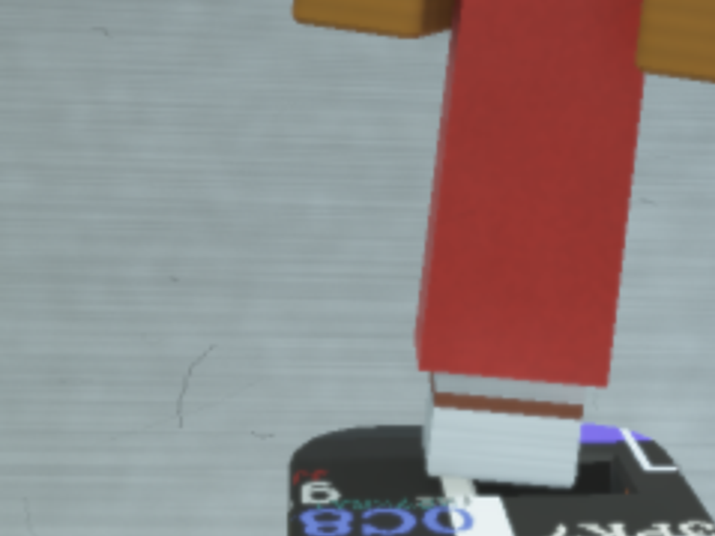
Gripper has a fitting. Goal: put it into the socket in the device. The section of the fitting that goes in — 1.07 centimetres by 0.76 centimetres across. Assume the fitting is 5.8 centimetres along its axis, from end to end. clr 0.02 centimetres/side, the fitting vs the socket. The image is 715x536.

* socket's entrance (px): [547, 474]
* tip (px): [495, 465]
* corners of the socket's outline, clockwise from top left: [466, 457], [611, 455], [631, 491], [478, 494]
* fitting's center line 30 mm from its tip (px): [544, 61]
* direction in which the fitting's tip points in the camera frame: [-0.12, 0.99, 0.00]
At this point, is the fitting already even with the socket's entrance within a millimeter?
yes
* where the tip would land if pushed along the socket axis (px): [495, 473]
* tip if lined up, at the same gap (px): [547, 465]
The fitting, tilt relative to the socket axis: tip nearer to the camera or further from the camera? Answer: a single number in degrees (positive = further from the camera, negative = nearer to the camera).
-1
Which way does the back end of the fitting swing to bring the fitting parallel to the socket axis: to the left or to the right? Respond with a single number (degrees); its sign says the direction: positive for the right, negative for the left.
-5
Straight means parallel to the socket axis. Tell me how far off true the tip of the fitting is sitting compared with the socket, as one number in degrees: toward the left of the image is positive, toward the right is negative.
5°
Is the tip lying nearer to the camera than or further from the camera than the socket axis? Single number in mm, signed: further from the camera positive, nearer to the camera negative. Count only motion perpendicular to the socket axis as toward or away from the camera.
-0.2
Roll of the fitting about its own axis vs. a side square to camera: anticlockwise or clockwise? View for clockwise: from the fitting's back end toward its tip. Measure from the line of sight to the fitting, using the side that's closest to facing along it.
anticlockwise
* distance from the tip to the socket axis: 3.8 mm
